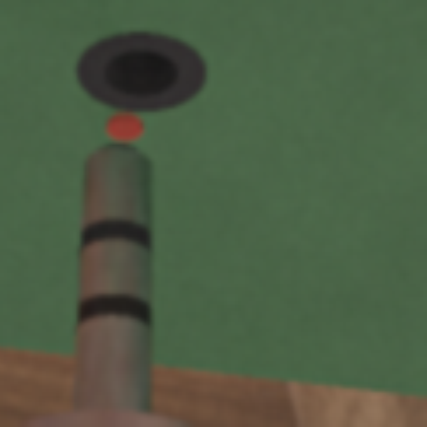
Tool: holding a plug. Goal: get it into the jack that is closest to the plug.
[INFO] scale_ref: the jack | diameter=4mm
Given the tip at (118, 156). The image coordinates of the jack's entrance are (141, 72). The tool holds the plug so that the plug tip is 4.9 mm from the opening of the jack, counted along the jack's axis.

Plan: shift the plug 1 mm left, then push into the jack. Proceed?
No. That move goes the wrong way. Swing the plug's tail end 2 degrees toward the camera, pivoting on its tip. Move the plug 1 mm right. Then slide it straight in.
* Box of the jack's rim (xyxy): [104, 49, 178, 94]
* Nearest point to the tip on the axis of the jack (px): (140, 155)
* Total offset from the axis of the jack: 1 mm
